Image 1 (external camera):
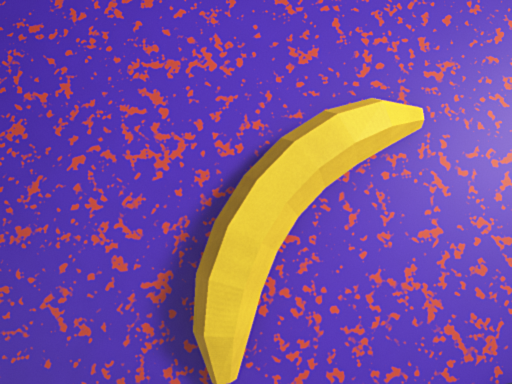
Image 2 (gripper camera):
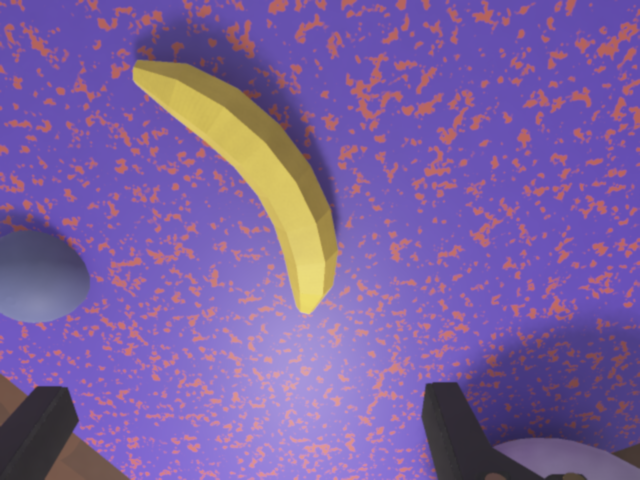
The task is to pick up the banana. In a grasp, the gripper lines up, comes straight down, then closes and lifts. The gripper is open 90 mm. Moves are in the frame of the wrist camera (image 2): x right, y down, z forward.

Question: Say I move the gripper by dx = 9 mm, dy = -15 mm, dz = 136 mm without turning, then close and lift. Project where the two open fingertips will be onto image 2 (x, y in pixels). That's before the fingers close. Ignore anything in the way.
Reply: (223, 287) and (381, 285)

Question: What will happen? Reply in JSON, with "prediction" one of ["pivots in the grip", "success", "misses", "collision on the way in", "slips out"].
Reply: {"prediction": "success"}

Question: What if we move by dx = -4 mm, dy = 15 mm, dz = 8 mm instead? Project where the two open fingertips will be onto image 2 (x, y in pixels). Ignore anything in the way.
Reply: (75, 446) and (400, 442)

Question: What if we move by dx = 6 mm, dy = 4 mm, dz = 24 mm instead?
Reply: (136, 388) and (423, 385)

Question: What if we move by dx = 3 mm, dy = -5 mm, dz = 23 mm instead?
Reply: (125, 358) and (414, 355)

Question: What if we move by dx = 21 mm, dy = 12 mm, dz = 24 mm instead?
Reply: (185, 412) and (473, 409)

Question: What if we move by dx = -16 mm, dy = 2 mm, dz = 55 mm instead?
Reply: (112, 355) and (348, 353)

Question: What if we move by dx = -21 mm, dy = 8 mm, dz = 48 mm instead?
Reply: (90, 376) and (335, 373)
